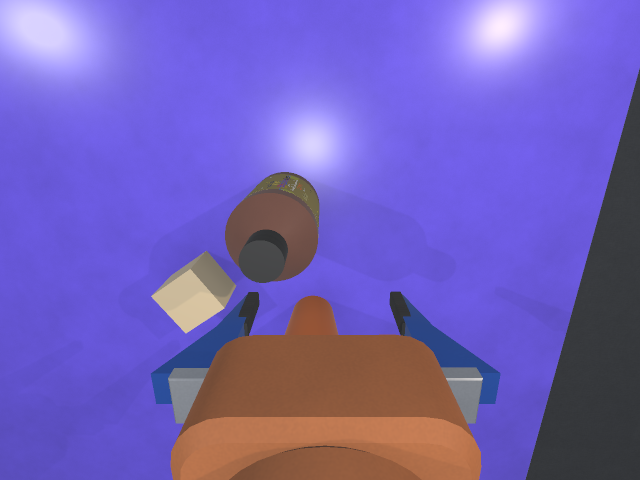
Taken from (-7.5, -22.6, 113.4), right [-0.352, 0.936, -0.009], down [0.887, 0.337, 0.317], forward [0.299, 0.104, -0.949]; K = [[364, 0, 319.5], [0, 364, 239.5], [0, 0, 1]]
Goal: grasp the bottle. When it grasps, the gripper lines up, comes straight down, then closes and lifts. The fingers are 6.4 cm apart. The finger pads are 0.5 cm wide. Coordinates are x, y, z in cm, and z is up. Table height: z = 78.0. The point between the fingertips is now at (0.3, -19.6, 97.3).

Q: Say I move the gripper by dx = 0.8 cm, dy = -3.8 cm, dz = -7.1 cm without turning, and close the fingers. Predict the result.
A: It's held firmly, and lifts cleanly.

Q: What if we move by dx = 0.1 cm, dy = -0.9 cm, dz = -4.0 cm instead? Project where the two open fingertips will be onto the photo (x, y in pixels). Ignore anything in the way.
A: (255, 263) and (363, 262)

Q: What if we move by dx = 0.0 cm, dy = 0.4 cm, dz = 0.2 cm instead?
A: (267, 302) and (398, 302)

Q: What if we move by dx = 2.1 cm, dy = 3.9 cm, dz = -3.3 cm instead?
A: (319, 322) and (425, 322)

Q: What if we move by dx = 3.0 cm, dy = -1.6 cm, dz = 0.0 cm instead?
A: (210, 337) and (335, 337)

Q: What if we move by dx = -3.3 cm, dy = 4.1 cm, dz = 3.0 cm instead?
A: (369, 297) and (531, 296)

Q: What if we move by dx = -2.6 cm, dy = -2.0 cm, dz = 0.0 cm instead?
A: (235, 238) and (372, 237)

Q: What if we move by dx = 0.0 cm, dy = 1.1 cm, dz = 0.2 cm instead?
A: (279, 307) and (410, 307)

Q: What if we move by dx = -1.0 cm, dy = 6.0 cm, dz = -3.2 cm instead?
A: (371, 291) and (481, 290)
